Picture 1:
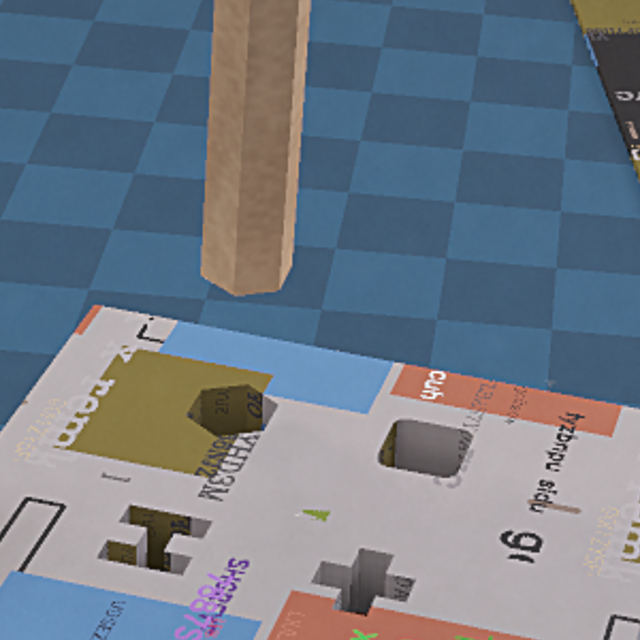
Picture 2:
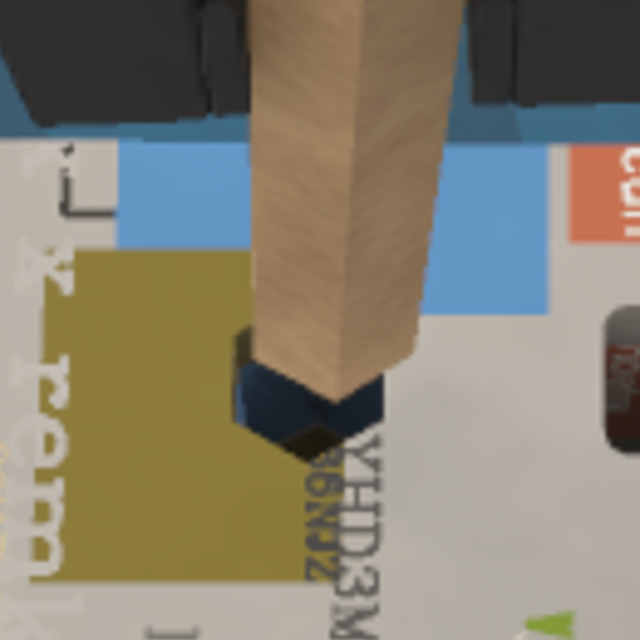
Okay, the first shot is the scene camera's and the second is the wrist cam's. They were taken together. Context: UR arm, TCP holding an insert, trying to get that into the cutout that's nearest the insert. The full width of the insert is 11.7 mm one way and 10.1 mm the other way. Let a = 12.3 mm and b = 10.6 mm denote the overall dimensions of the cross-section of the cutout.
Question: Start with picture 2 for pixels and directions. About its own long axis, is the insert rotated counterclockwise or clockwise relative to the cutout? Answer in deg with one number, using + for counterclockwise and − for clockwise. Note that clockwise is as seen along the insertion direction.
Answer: 3

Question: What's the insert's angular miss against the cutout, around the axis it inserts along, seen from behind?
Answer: 3 degrees counterclockwise

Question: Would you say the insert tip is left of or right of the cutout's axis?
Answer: Right

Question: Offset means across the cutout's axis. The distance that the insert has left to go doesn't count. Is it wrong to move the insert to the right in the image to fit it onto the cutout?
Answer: Yes

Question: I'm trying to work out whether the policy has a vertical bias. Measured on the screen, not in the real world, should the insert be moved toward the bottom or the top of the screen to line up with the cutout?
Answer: Top

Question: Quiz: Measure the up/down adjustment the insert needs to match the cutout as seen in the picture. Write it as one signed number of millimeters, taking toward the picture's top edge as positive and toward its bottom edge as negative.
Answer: +2.0 mm
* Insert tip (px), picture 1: (246, 274)
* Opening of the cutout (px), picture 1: (232, 410)
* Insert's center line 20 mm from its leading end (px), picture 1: (254, 138)
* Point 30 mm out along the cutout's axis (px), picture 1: (237, 214)
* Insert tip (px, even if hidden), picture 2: (332, 314)
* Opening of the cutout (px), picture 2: (307, 377)
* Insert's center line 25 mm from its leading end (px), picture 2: (339, 192)
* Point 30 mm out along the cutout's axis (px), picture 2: (299, 250)
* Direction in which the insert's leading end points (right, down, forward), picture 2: [-0.05, 0.37, 0.93]
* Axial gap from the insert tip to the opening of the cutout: 22.8 mm
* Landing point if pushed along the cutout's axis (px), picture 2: (335, 406)
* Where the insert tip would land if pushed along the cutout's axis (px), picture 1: (241, 421)

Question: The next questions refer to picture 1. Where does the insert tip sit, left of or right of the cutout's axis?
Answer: Right

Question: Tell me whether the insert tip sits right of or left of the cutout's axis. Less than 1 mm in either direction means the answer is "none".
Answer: Right
